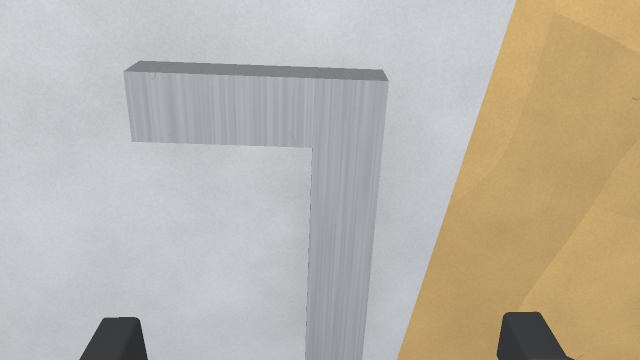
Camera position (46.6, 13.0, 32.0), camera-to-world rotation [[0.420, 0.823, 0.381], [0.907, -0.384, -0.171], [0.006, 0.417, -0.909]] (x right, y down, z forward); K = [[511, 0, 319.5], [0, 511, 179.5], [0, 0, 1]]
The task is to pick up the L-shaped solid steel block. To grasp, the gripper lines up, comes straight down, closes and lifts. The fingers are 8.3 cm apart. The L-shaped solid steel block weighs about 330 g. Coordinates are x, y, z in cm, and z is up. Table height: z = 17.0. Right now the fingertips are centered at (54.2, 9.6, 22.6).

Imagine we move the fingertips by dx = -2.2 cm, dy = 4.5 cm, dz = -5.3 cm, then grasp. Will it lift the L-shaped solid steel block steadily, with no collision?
No

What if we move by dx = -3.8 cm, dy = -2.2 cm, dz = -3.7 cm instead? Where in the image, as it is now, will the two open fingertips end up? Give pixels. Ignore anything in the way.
(44, 177) and (341, 173)
